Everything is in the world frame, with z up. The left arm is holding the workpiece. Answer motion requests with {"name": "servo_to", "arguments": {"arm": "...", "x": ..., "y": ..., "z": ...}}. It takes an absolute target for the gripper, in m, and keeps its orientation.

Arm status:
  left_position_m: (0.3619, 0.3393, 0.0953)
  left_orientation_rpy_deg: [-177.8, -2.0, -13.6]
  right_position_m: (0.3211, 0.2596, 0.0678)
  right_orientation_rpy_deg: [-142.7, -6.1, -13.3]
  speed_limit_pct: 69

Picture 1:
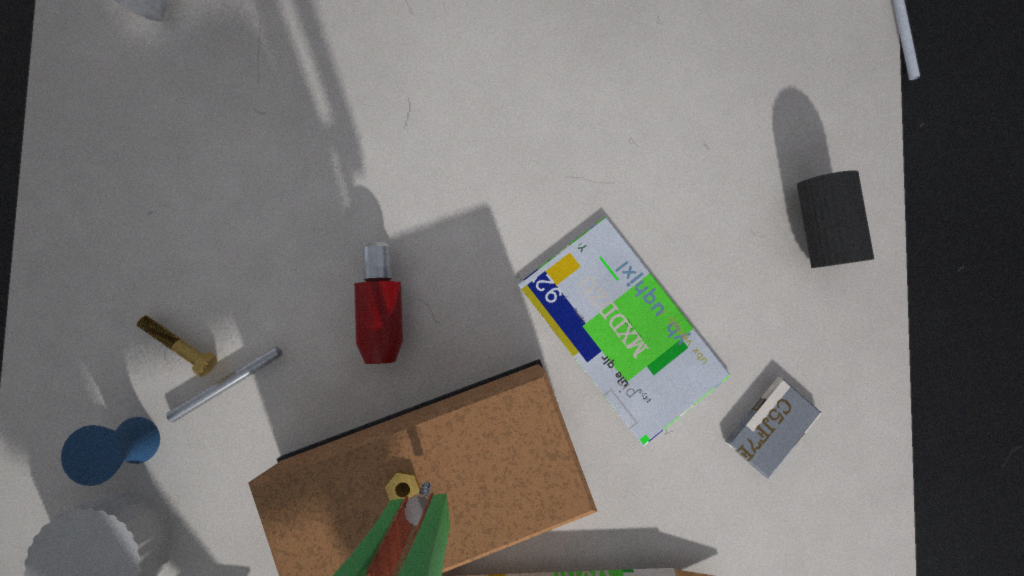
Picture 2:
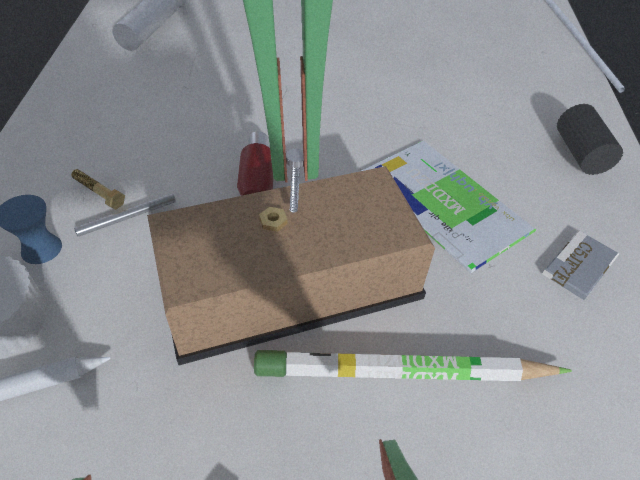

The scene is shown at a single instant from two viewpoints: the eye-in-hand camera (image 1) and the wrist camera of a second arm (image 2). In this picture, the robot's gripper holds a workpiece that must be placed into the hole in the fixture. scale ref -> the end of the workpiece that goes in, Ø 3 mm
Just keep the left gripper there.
{"name": "servo_to", "arguments": {"arm": "left", "x": 0.3619, "y": 0.3393, "z": 0.0953}}
